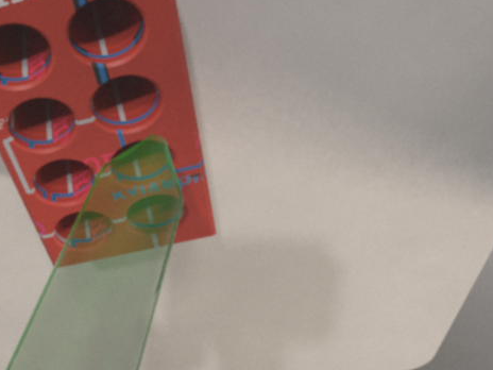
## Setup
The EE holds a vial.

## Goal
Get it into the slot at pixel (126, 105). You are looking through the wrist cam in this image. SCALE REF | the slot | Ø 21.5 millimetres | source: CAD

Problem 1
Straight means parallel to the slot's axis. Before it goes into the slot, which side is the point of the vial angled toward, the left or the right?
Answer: It's angled toward the right.
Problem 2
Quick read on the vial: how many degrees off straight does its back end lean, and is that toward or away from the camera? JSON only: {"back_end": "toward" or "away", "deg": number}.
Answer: {"back_end": "toward", "deg": 9}
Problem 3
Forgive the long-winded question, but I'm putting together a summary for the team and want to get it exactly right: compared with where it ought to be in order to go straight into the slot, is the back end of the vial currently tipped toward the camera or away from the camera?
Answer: Toward
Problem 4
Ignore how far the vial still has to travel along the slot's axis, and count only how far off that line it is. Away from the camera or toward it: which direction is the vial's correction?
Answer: Away from the camera.
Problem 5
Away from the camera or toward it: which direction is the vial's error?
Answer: Toward the camera.
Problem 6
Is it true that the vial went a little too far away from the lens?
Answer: No
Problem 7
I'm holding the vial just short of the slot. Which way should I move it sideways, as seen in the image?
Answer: Left.
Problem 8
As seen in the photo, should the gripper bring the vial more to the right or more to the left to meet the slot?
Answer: It should bring it more to the left.
